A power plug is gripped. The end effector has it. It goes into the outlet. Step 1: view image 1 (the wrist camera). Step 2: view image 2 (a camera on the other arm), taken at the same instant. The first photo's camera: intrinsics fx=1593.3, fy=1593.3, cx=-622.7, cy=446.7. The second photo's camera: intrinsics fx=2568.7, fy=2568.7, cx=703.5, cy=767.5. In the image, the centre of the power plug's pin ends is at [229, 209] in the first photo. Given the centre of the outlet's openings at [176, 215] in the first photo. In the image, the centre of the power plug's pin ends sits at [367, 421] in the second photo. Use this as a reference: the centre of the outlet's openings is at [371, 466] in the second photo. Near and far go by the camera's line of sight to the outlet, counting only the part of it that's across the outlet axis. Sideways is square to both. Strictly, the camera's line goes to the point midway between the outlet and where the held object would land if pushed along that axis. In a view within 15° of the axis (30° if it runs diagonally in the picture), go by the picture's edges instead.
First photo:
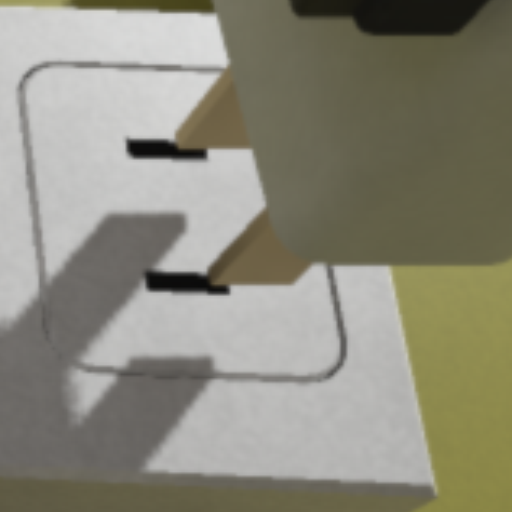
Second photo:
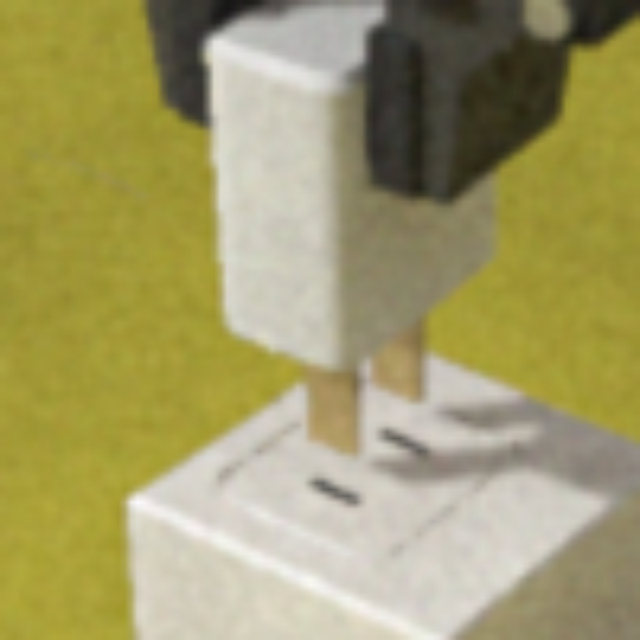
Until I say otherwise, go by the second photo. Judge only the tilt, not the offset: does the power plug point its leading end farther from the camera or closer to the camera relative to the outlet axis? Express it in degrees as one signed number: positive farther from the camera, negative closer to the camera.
1
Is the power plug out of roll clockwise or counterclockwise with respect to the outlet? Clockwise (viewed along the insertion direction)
Counterclockwise
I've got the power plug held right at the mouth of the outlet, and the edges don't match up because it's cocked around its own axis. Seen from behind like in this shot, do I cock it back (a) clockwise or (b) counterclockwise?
a
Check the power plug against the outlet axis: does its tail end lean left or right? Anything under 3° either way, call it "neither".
neither
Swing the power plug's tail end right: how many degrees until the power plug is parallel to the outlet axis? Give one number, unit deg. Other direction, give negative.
1
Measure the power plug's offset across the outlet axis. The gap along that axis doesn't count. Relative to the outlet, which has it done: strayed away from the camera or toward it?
away
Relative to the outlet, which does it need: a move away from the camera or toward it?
toward
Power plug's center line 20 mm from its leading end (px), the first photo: [372, 53]
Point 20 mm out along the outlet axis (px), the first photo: [304, 72]
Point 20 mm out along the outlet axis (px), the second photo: [372, 312]
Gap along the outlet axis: 4.3 mm
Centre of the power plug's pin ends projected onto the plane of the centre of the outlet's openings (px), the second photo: [367, 453]
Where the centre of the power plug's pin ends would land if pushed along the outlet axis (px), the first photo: [204, 236]
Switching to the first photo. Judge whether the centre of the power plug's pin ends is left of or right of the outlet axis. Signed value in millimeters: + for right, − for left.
2.8
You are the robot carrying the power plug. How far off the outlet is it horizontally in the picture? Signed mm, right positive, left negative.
+2.8 mm
